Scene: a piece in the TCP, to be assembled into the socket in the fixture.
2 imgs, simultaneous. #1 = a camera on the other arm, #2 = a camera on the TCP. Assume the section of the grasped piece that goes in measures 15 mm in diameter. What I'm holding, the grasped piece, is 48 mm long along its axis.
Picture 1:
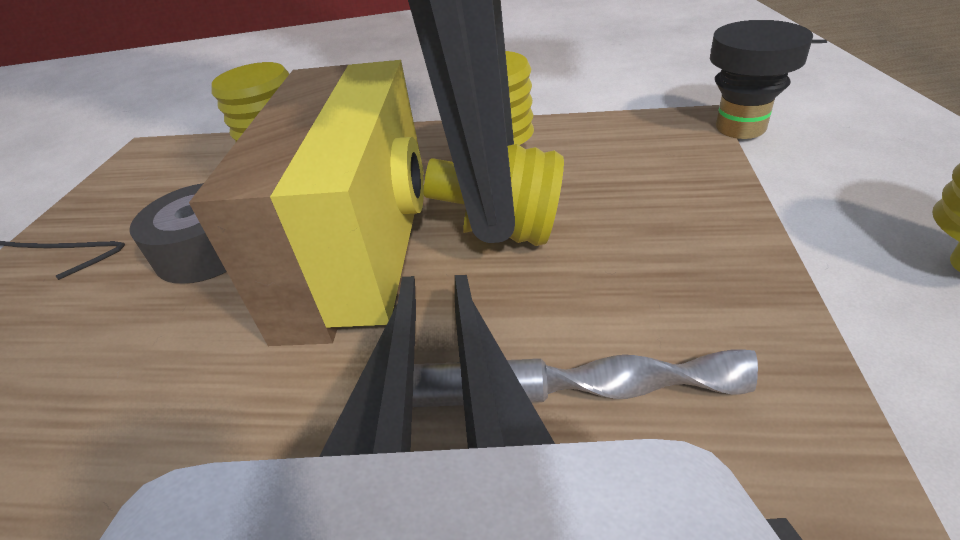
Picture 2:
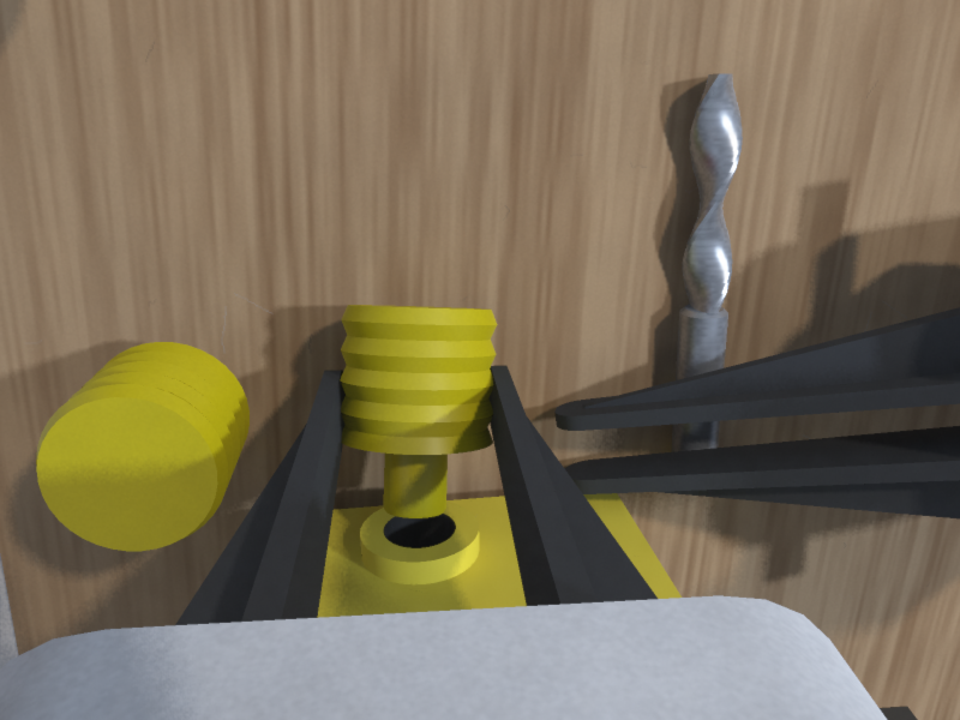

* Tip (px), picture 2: [414, 509]
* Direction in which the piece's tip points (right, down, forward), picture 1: [-0.98, -0.18, 0.00]
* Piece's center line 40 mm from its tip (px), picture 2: [419, 342]
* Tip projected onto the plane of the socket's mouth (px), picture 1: [417, 178]
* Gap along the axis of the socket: 4 mm

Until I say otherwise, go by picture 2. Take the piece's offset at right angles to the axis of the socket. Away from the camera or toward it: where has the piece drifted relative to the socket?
Away from it

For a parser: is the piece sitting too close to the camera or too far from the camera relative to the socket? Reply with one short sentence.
It is too far from the camera.
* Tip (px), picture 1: [427, 177]
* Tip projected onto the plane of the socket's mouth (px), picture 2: [415, 524]
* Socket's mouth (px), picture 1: [415, 175]
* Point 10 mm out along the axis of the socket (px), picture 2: [417, 490]
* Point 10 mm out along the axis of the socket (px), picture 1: [442, 173]
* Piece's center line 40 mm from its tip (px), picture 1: [531, 196]
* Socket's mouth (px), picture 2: [419, 528]

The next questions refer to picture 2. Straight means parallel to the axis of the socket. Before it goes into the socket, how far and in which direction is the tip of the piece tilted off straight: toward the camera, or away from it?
14° toward the camera

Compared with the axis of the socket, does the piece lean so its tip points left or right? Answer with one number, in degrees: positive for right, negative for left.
-4

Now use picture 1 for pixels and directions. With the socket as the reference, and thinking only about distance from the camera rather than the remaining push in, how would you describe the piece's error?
Further from the camera than the target

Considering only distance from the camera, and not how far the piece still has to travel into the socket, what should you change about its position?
Move it closer to the camera

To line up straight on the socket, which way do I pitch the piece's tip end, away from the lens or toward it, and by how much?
Away from the lens, 3°

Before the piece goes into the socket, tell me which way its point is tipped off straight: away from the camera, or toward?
Toward
